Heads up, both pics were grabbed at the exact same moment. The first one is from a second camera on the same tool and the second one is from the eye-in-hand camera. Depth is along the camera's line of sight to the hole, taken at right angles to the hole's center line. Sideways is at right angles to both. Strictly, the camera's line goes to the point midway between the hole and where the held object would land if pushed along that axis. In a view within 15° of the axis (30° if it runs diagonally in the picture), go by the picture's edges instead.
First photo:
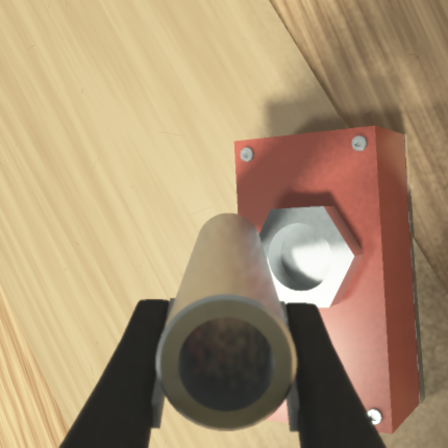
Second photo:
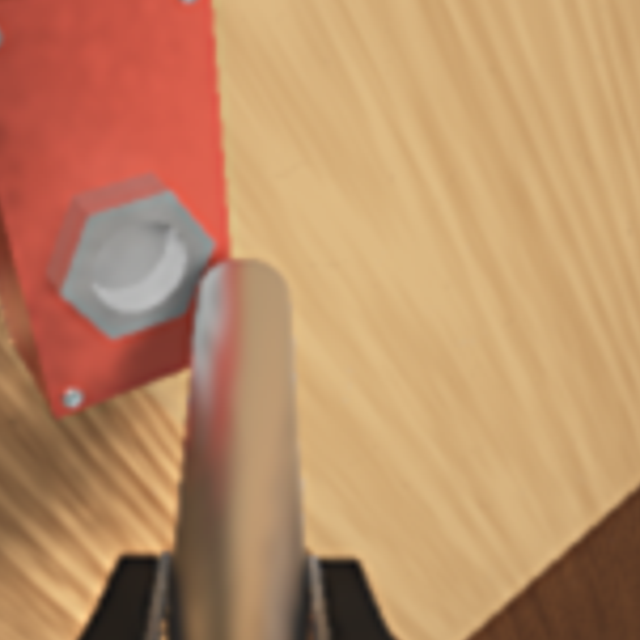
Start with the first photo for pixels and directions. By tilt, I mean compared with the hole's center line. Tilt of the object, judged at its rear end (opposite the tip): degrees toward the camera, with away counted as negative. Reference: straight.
27°

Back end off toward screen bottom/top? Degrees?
Toward screen bottom, 9°

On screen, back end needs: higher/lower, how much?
Higher, 9°

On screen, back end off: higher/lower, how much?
Lower, 9°

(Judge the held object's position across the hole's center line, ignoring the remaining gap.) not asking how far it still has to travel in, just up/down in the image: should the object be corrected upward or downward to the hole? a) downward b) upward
a

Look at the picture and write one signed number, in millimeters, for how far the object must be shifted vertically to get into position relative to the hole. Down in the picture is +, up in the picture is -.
+8 mm

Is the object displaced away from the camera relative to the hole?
Yes

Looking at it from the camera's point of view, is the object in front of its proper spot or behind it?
behind

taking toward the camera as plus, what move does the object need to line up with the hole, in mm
+17 mm
